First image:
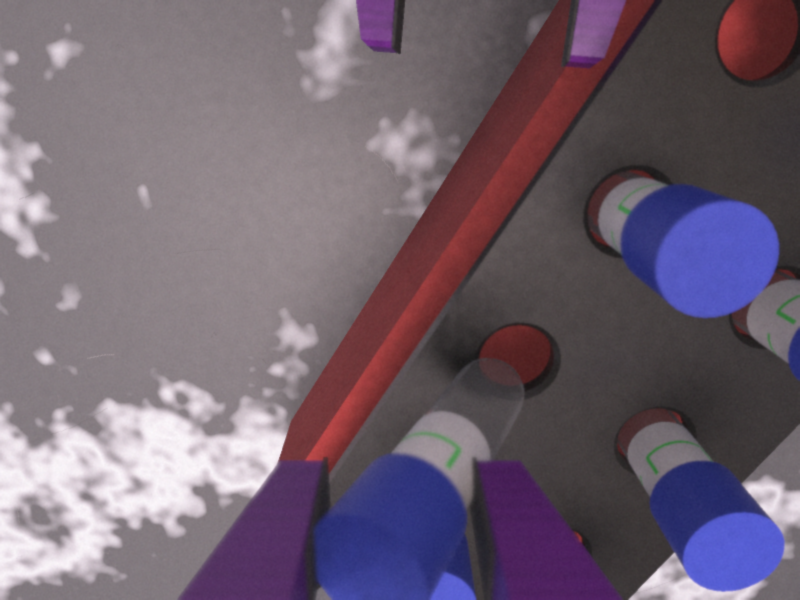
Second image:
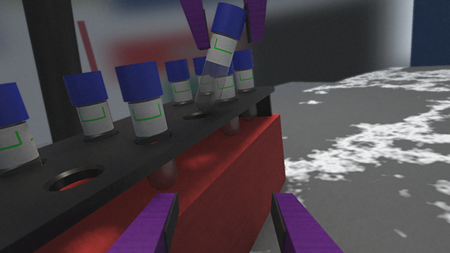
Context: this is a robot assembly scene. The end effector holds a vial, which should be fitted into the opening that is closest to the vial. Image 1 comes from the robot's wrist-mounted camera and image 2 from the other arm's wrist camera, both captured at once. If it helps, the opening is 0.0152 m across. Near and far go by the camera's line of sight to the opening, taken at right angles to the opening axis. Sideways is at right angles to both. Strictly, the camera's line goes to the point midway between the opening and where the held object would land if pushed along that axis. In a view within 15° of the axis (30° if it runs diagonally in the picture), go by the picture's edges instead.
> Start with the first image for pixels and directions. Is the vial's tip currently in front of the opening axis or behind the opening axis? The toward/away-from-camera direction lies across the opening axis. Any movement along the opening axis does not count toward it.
behind

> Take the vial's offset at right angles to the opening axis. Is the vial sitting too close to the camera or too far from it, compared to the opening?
Too far

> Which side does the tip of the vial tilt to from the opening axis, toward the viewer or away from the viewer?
away

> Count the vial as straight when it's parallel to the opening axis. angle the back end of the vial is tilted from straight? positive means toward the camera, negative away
+10°

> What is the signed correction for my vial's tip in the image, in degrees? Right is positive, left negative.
-23°

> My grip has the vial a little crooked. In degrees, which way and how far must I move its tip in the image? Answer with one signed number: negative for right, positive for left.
23°
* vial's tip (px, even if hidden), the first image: (498, 378)
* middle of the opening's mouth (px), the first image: (517, 362)
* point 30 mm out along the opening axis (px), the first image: (553, 447)
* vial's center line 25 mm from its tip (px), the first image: (456, 440)
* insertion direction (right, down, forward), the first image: [0.00, -0.34, 0.94]
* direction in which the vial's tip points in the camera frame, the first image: [0.42, -0.30, 0.86]
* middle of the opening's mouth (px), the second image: (197, 115)
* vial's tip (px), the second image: (204, 111)
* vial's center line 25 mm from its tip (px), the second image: (216, 68)
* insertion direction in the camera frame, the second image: [0.15, 0.95, 0.27]
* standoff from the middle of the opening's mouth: 0.8 mm
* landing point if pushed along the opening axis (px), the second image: (204, 113)
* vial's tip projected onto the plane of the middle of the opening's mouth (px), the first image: (497, 376)
